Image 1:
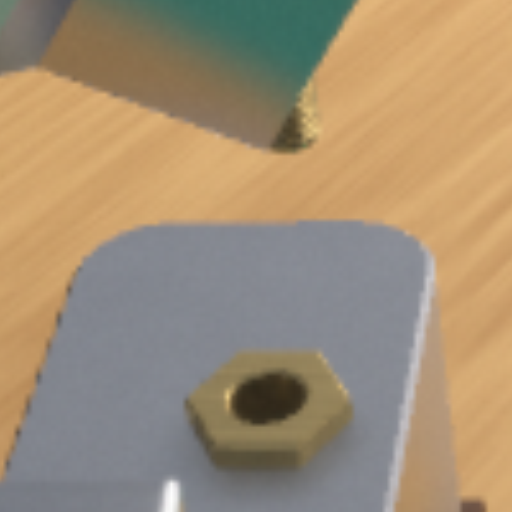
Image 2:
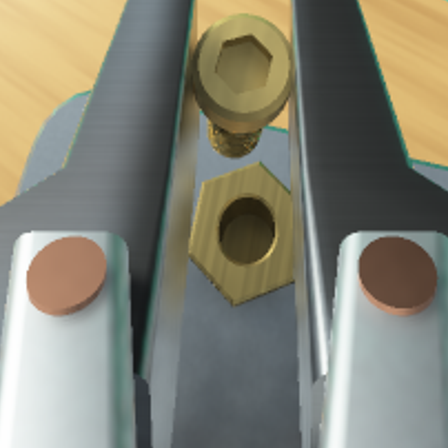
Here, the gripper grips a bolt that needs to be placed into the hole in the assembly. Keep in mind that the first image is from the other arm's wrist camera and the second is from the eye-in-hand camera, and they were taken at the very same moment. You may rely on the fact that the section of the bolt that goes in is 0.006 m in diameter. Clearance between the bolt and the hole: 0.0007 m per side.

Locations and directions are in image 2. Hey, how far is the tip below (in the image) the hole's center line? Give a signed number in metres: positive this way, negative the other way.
-0.005
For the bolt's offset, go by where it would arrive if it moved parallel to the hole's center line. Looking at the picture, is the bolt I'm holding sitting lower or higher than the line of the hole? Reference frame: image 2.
higher
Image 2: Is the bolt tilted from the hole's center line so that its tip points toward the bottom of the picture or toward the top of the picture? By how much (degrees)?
0 deg
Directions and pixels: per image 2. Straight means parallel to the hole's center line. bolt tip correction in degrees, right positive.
4
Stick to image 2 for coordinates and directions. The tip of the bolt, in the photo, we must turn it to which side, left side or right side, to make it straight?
right
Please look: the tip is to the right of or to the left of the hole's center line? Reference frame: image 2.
left
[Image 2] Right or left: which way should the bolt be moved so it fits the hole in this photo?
right
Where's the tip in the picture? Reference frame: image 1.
(288, 135)
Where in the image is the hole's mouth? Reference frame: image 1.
(266, 396)
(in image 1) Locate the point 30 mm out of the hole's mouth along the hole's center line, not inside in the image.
(230, 125)
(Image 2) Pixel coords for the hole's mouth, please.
(247, 229)
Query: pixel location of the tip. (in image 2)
(234, 129)
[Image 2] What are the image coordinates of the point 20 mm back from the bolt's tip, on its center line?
(243, 69)
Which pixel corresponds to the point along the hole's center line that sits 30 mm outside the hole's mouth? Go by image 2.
(243, 177)
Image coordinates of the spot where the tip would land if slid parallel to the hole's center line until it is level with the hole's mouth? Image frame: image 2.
(238, 183)
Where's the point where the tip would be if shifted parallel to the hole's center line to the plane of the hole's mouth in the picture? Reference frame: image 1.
(319, 381)
